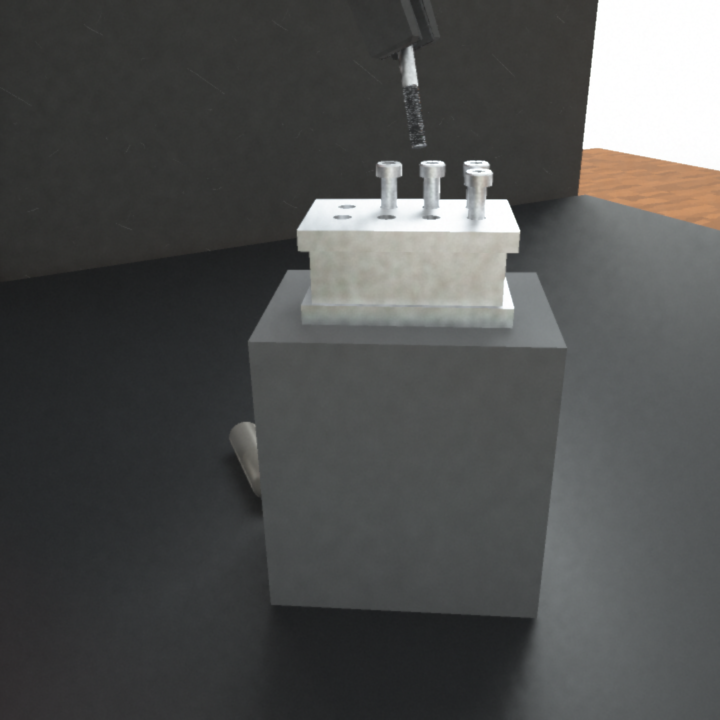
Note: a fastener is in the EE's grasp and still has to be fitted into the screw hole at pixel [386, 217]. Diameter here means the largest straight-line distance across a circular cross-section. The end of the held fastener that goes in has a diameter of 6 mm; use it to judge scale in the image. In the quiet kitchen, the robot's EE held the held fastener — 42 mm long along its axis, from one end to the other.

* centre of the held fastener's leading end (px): [418, 147]
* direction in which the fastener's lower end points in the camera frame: [0.15, 0.99, 0.07]
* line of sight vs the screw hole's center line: 75.9 degrees
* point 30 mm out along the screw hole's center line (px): [386, 127]
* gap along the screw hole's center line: 0.0183 m
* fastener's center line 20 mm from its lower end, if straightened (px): [419, 90]
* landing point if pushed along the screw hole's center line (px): [418, 196]
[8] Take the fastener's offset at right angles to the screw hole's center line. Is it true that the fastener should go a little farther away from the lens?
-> No
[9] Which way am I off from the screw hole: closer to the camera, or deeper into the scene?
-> Deeper into the scene.
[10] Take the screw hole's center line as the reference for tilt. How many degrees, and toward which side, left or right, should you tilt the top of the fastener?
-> 8.8 degrees, right
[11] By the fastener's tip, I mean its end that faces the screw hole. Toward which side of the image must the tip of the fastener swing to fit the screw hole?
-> Left
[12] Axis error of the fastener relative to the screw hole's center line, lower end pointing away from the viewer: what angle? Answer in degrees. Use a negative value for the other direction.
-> -20.4
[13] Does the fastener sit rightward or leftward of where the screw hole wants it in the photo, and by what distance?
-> Rightward, 11.4 mm
